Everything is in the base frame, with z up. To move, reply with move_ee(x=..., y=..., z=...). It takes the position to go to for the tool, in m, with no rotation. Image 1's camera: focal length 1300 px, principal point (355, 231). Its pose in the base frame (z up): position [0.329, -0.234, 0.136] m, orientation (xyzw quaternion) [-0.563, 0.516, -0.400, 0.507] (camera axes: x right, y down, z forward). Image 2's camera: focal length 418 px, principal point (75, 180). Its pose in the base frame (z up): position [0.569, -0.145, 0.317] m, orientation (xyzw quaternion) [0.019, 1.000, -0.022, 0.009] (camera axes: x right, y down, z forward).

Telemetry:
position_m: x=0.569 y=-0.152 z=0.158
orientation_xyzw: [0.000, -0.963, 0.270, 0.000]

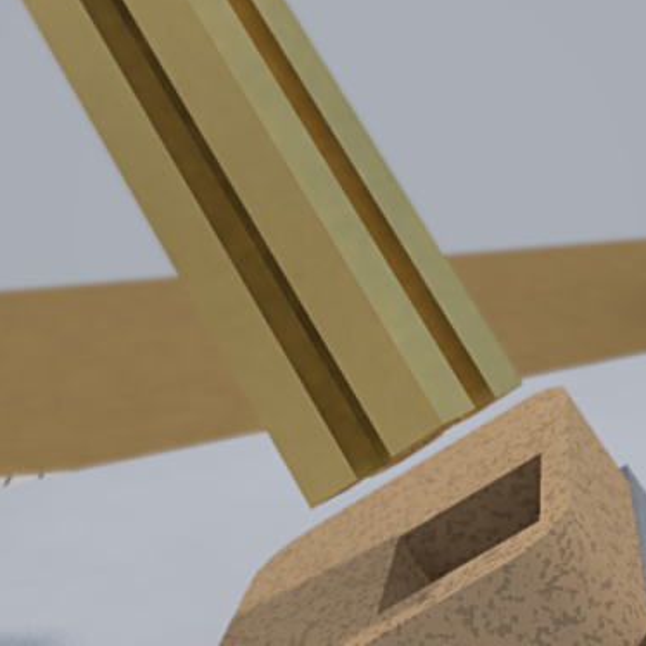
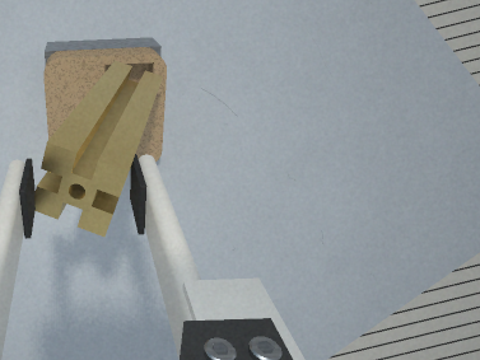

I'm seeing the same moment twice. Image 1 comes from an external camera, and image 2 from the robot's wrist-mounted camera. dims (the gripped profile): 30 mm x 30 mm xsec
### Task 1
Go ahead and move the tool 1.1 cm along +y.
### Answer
move_ee(x=0.569, y=-0.141, z=0.158)

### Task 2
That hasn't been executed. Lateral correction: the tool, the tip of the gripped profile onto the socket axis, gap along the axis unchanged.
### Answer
move_ee(x=0.569, y=-0.150, z=0.157)

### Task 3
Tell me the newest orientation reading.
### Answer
[0.000, -0.963, 0.270, 0.000]
